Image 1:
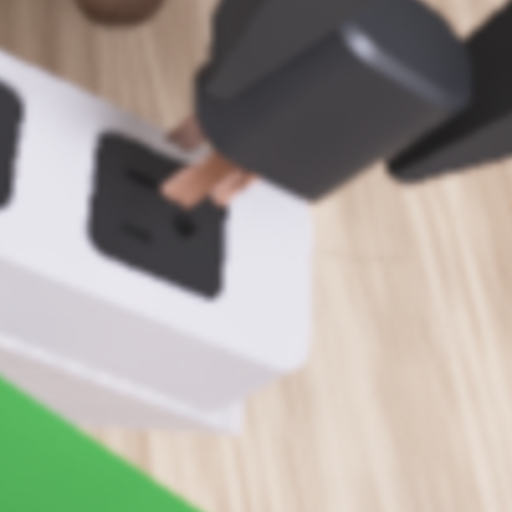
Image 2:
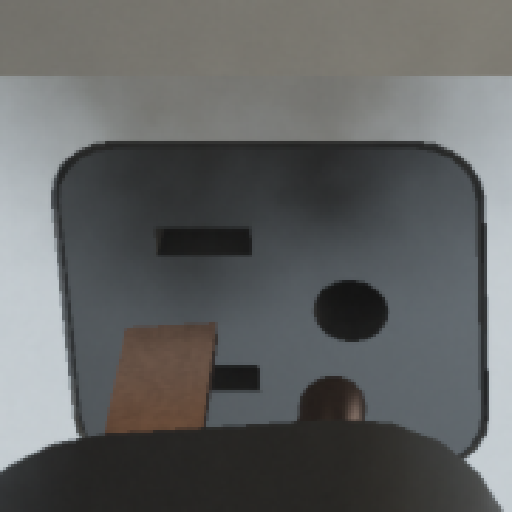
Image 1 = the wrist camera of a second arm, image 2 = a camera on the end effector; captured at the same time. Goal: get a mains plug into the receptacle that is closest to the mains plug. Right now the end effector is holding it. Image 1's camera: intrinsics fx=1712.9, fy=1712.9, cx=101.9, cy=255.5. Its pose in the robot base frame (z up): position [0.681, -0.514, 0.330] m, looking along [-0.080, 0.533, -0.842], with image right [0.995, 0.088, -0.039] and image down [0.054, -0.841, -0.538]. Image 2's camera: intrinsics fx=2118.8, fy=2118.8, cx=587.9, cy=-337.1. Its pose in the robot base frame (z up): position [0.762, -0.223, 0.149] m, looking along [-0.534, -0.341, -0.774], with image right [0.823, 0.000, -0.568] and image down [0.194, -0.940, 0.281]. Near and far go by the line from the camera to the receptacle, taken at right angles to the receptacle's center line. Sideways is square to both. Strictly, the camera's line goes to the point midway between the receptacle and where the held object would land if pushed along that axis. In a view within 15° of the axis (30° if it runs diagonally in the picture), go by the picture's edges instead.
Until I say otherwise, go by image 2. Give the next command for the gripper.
Swing the mains plug's back end 4° to the left and 6° away from the viewer, pivoting on its tip. Move the mains plug 1.1 mm away from the viewer. Then slide it straight in.
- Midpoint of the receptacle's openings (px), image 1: [160, 214]
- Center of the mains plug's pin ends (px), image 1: [195, 182]
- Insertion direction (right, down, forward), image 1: [-0.53, 0.41, 0.74]
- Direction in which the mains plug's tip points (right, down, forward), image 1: [-0.62, 0.45, 0.65]
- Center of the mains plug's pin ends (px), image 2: [249, 405]
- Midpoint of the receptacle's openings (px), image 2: [274, 311]
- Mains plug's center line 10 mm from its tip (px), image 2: [240, 494]
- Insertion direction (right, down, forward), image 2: [0.00, -0.34, 0.94]
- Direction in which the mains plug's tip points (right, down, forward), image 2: [-0.09, -0.26, 0.96]
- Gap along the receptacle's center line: 12.3 mm
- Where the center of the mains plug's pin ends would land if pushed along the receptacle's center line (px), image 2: [273, 299]
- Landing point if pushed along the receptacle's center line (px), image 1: [160, 210]
